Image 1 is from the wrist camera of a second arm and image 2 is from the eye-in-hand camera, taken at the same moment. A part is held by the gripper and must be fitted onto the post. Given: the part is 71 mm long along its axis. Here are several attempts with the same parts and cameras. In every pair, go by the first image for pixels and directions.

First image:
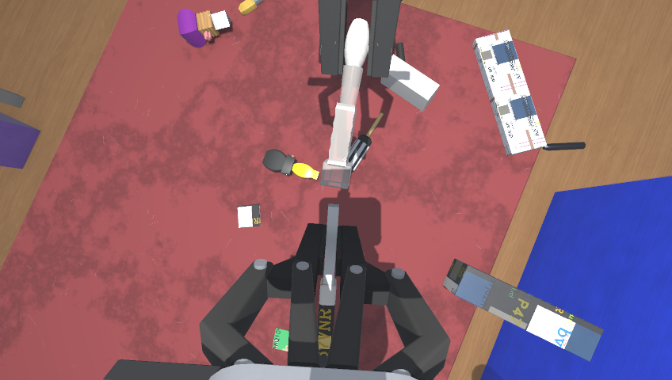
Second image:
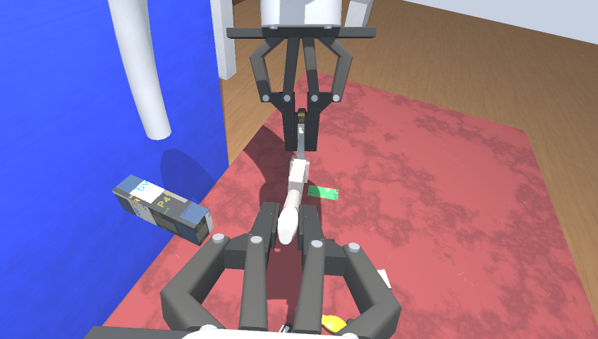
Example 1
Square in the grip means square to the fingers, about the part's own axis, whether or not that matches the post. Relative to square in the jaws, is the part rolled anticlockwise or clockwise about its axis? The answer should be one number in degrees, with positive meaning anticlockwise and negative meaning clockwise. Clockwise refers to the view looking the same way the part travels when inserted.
-0.2
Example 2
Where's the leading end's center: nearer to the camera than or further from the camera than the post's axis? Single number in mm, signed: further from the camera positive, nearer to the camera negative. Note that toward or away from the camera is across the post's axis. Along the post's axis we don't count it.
0.0
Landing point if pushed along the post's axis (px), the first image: (333, 205)
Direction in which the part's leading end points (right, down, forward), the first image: [-0.15, 0.97, 0.21]
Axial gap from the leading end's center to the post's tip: 10.2 mm

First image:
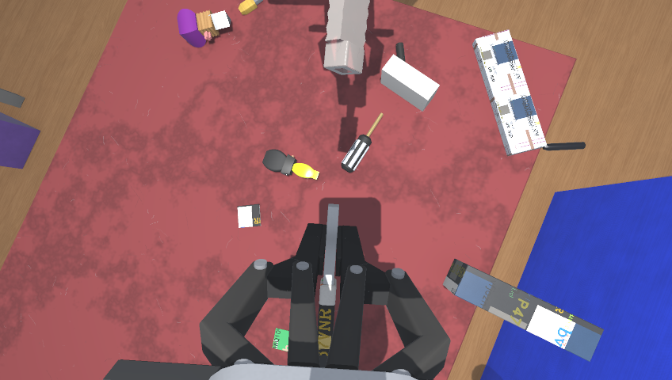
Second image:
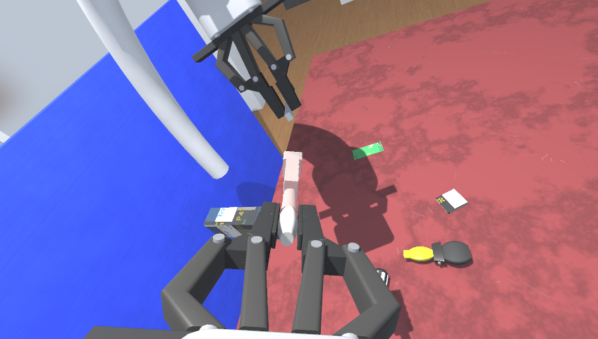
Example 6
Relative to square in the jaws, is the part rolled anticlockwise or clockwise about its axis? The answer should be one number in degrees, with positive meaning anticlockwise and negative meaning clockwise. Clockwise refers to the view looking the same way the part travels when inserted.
0.0
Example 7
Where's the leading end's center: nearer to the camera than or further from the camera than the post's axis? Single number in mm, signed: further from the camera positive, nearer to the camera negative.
6.8
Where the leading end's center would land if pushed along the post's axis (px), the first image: (334, 202)
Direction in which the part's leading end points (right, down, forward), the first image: [-0.10, 0.98, 0.15]
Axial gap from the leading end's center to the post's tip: 63.5 mm
